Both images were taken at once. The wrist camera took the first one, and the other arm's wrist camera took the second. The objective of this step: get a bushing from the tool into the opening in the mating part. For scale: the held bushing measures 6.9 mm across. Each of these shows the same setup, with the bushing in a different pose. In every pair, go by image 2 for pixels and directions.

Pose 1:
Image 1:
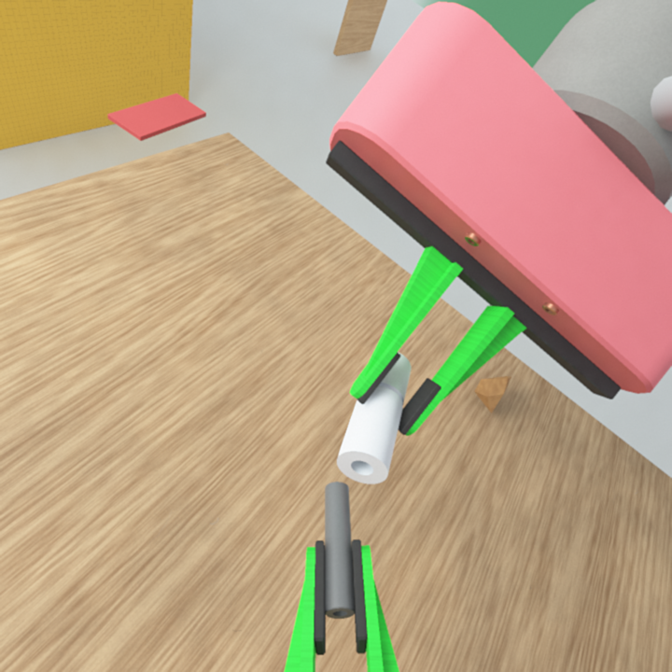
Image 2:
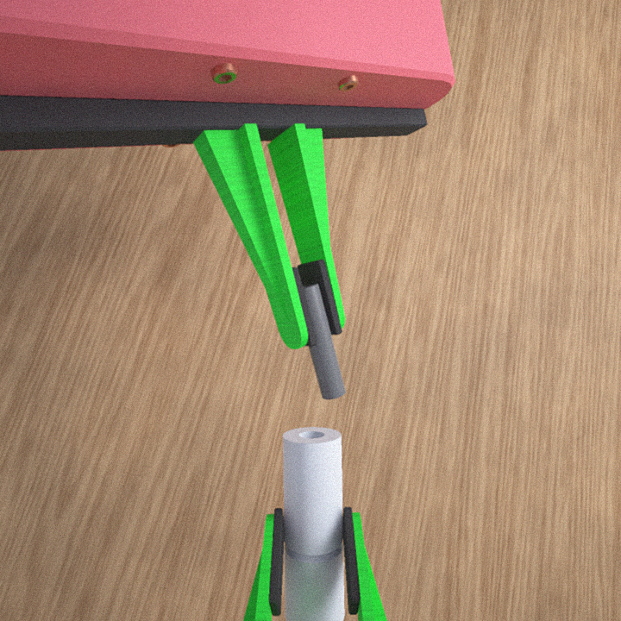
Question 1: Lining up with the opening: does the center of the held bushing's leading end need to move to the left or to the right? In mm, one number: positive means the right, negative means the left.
-6.3

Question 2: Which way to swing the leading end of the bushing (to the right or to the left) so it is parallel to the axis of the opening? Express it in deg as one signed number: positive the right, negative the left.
-13.4

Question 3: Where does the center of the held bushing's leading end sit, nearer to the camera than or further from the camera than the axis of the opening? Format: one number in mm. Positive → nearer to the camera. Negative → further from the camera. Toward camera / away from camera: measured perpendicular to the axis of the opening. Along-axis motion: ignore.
+0.3

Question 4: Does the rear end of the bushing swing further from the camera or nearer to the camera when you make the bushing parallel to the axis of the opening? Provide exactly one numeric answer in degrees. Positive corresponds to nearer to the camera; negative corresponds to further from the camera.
-11.5
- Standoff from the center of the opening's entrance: 11.3 mm

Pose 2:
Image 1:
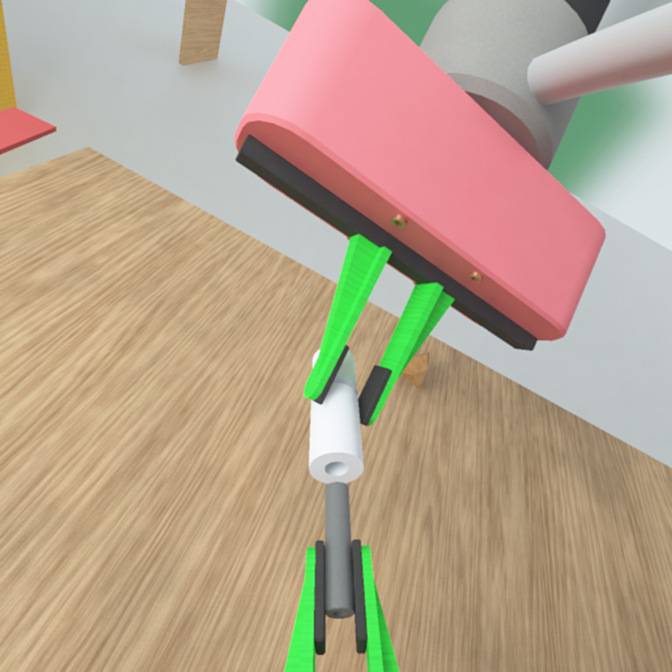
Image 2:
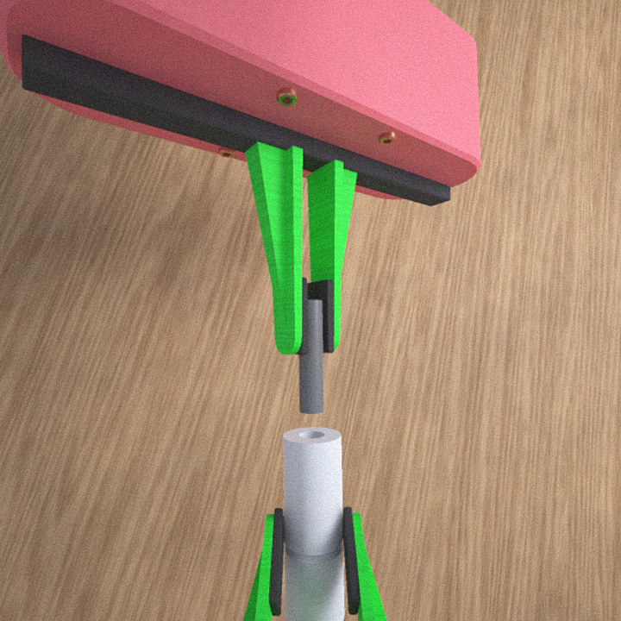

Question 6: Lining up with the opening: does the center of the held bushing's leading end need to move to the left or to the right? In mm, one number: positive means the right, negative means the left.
0.0

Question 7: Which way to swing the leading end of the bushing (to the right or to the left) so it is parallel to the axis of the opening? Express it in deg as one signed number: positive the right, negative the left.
0.0

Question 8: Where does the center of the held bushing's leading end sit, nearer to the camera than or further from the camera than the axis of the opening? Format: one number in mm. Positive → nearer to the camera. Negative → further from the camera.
0.0

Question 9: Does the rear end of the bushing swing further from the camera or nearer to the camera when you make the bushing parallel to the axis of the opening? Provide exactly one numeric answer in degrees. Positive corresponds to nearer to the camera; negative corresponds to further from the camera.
0.0
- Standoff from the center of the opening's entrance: 6.5 mm

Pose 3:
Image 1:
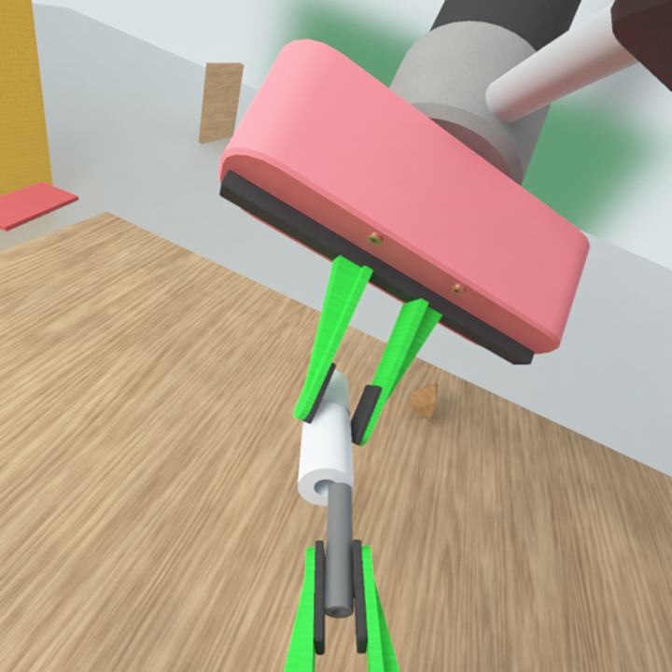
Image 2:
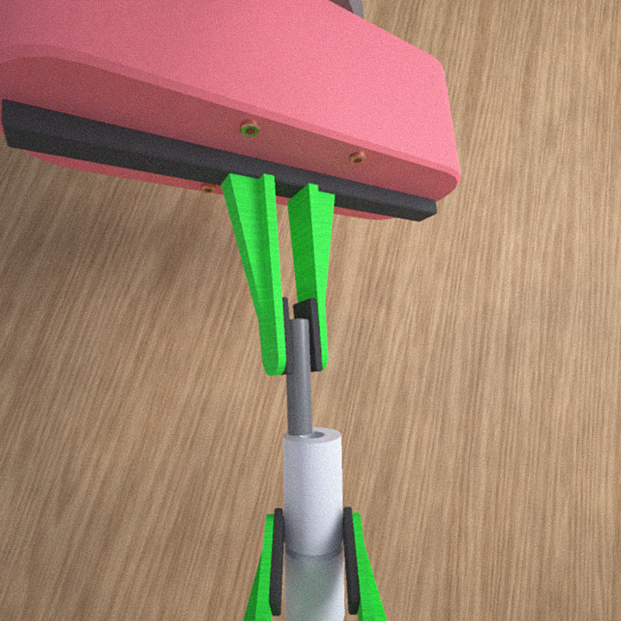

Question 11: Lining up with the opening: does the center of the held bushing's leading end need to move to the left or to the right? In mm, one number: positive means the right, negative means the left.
+3.2

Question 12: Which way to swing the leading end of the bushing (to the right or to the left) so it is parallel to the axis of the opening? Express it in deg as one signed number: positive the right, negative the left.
-1.4

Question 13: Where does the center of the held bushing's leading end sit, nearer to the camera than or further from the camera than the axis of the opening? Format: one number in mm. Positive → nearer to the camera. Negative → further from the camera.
+2.5

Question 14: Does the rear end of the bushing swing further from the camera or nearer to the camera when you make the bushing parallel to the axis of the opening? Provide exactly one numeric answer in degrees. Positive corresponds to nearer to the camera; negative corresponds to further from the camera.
+5.5
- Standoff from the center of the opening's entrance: 1.1 mm

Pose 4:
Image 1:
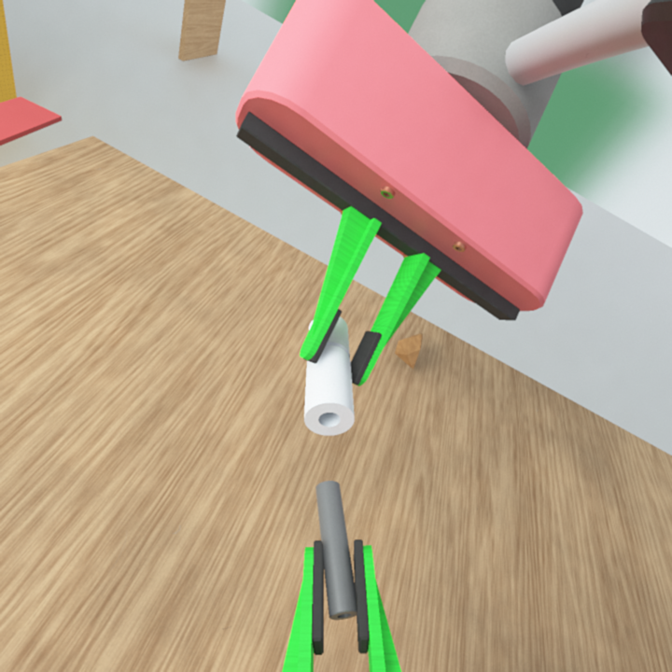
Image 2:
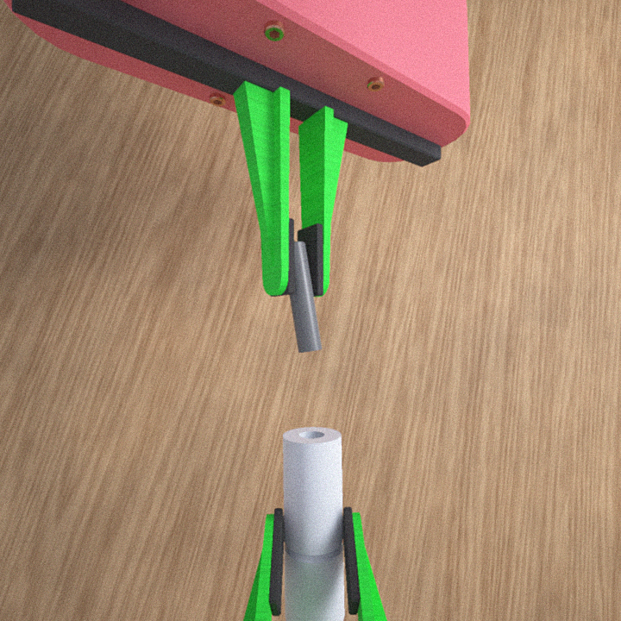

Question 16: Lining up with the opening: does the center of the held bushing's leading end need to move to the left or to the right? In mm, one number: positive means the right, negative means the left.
+0.1

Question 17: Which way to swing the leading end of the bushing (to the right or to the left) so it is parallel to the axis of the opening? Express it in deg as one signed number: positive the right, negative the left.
-8.4

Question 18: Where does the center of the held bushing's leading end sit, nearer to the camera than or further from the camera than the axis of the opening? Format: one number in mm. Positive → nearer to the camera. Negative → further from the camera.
-1.4

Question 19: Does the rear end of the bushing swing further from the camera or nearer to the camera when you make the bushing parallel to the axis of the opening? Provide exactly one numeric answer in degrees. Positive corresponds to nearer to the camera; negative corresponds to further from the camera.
+0.4
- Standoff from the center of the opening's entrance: 23.4 mm

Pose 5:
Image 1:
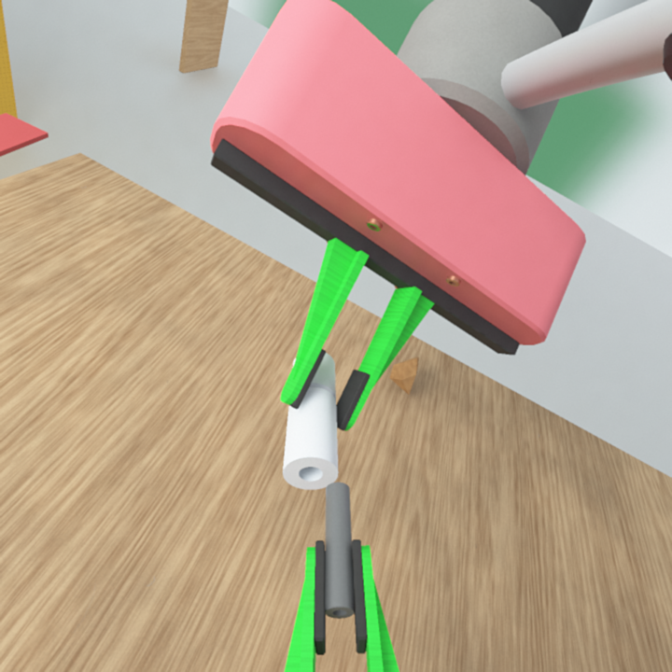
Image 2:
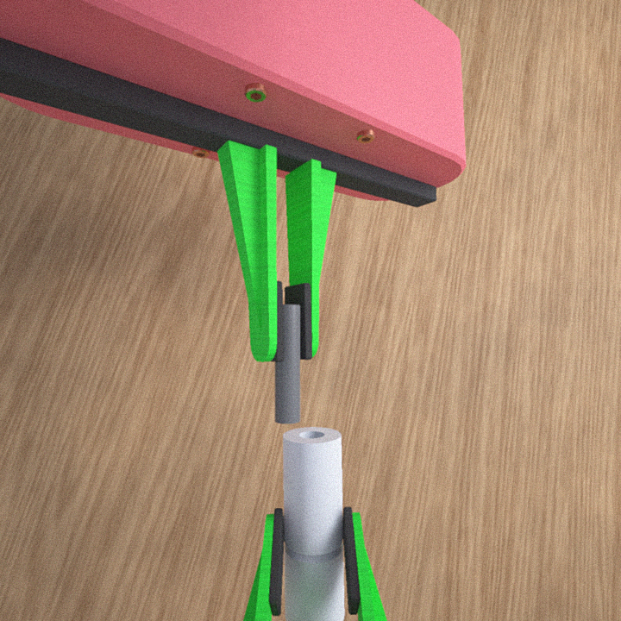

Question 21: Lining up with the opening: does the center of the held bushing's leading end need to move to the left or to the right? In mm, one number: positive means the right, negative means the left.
+6.7

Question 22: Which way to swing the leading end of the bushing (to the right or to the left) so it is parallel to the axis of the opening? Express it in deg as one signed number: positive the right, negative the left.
+0.7

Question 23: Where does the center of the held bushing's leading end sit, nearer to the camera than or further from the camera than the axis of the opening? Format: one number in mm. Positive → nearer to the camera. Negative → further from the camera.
+4.3

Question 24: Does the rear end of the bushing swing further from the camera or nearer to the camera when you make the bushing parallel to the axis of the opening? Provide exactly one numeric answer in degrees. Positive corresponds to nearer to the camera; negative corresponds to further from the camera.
-0.1
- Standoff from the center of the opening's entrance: 5.0 mm

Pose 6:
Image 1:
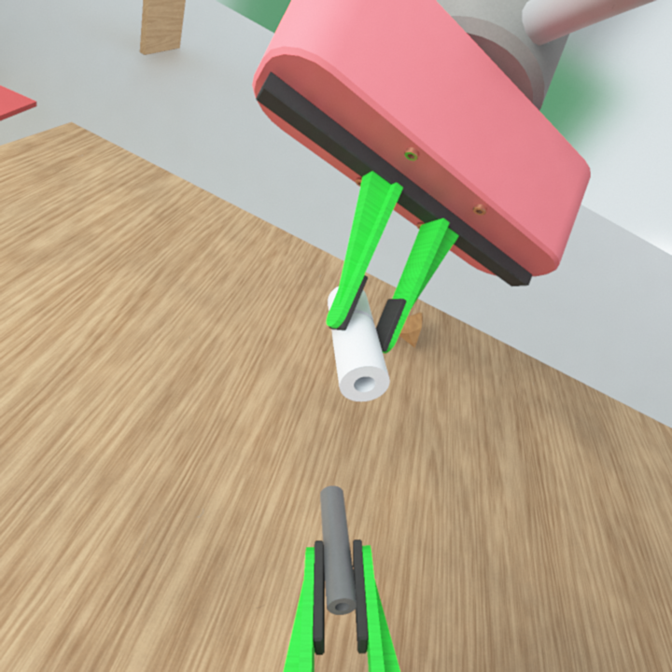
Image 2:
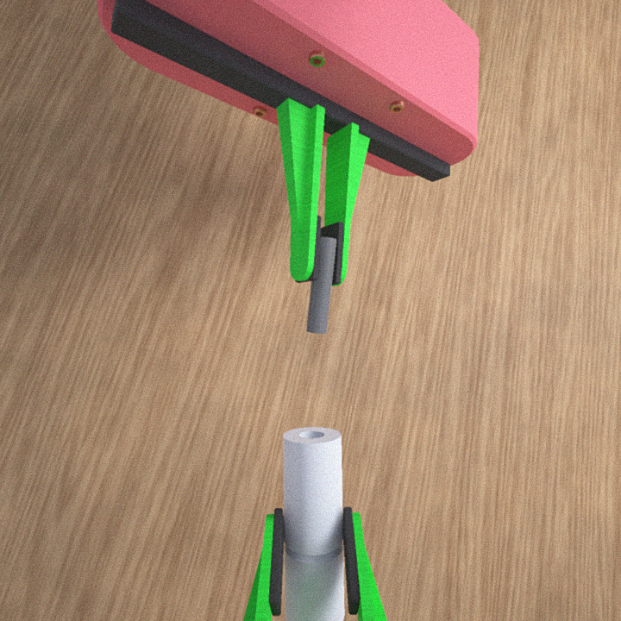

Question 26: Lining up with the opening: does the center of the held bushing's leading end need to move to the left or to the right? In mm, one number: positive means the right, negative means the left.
-1.8

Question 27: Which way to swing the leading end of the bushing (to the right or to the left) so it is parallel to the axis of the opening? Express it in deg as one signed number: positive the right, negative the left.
+6.7

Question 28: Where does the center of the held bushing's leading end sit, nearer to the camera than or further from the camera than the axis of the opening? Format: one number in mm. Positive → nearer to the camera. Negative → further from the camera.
-19.9

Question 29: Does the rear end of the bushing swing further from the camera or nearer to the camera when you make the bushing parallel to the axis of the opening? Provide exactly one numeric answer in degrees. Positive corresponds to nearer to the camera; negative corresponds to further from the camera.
-8.3
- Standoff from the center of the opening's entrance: 28.6 mm
